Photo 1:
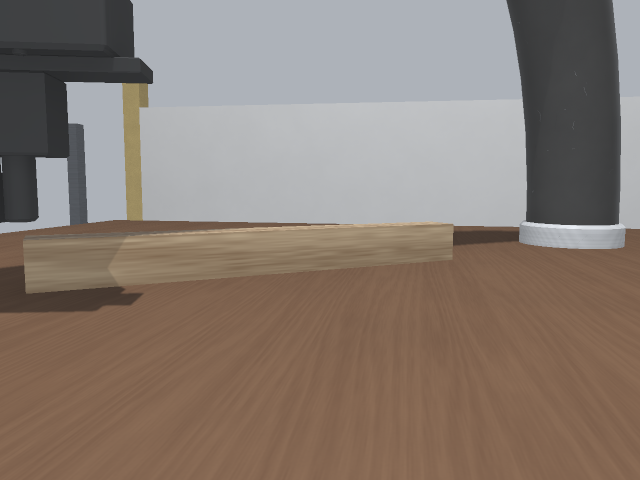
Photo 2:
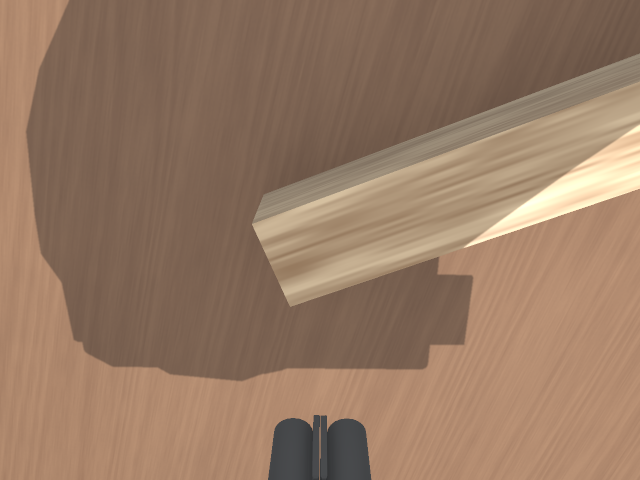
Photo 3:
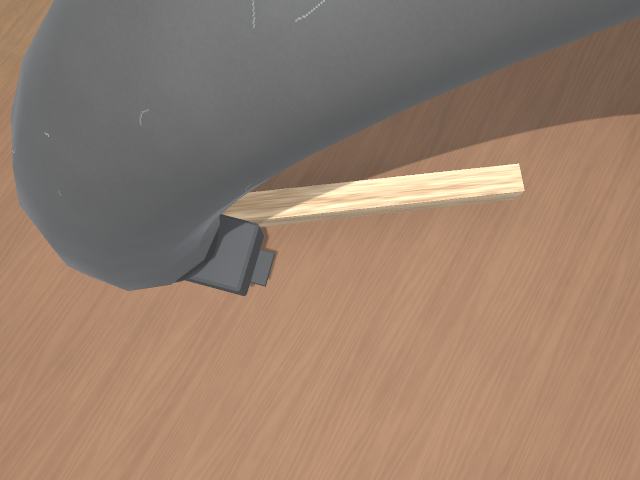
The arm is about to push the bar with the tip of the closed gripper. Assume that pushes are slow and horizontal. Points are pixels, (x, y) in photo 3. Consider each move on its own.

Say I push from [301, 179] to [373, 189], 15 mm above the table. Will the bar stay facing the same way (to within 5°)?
Yes

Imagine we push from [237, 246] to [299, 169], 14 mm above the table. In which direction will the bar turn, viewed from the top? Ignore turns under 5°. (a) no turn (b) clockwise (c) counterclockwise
b

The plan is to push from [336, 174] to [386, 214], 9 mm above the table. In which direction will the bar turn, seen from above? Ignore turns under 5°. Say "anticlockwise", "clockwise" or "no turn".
no turn
